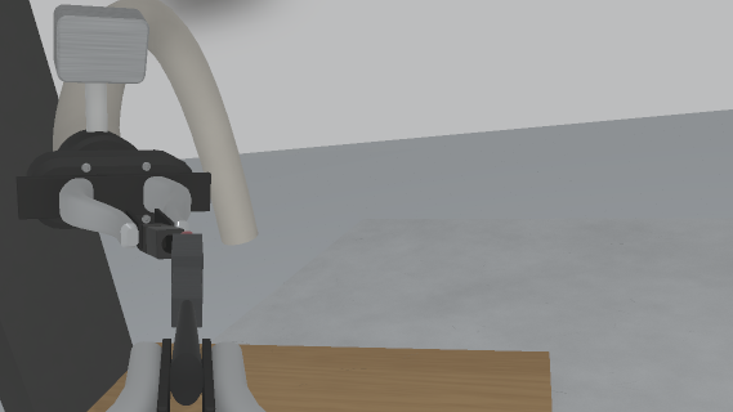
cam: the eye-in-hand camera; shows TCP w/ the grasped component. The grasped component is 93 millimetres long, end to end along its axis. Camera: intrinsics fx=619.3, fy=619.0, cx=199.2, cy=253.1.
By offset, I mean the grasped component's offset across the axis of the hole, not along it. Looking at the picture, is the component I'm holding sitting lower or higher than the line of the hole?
higher
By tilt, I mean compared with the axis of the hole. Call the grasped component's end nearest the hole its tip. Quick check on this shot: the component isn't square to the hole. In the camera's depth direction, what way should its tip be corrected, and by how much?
Toward the camera, 11°
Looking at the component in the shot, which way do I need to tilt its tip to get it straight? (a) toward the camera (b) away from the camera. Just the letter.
a
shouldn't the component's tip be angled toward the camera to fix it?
yes
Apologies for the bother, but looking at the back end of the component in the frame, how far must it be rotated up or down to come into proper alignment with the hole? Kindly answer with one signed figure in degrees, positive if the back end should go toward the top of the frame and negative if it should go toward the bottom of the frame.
+19°
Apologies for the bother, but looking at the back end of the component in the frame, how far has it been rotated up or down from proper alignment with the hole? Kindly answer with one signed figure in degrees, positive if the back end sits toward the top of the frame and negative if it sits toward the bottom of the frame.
-19°
